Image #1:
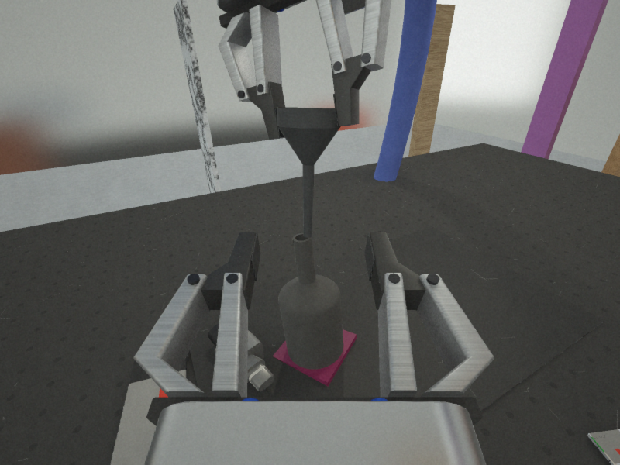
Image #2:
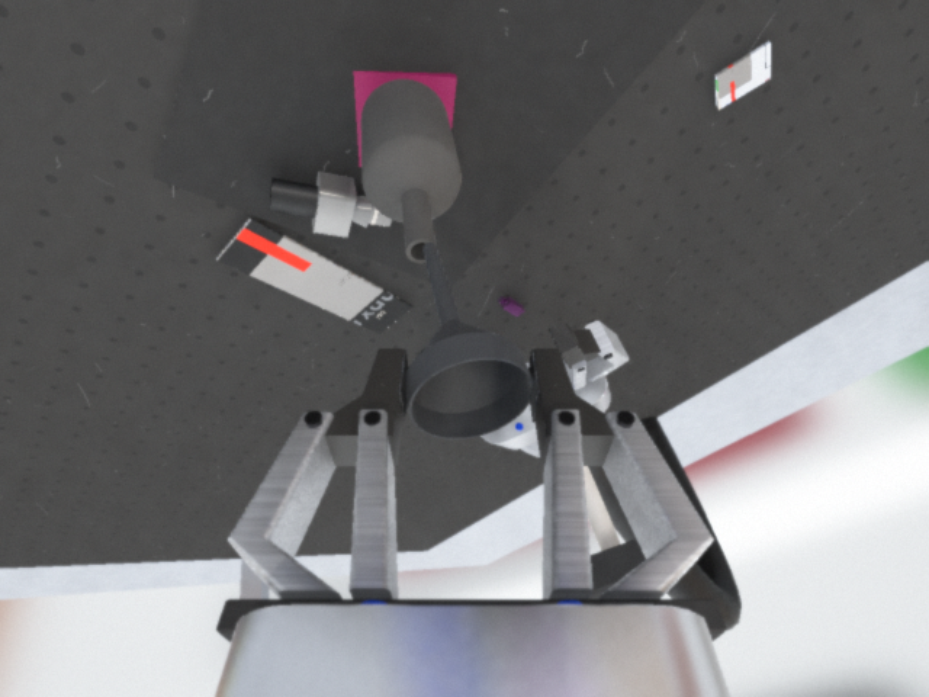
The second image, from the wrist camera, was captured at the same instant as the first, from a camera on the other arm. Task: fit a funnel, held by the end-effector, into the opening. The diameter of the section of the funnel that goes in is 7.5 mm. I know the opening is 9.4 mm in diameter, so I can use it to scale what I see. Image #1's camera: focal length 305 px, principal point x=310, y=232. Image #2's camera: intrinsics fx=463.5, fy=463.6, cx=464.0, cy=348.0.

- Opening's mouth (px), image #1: x=302, y=237
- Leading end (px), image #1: x=307, y=235
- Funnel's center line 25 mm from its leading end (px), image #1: x=308, y=201
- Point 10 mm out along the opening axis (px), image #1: x=300, y=224
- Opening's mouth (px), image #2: x=421, y=251
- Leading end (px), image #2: x=429, y=248
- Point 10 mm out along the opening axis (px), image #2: x=423, y=268
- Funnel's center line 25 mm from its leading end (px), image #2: x=440, y=285
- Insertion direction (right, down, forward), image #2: [-0.14, -0.79, 0.59]
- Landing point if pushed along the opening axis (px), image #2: x=429, y=247
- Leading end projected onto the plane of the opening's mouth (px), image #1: x=307, y=236

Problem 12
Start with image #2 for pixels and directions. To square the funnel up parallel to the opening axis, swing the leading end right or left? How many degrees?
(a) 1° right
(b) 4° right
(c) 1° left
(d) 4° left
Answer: b

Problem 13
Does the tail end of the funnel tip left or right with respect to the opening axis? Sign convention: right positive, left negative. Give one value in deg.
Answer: +4

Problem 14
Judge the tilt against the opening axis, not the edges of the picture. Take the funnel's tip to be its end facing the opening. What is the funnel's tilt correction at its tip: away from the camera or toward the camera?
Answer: The tip needs 7° toward the camera.

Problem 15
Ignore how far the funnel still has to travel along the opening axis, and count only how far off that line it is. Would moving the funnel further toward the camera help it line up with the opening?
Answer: No
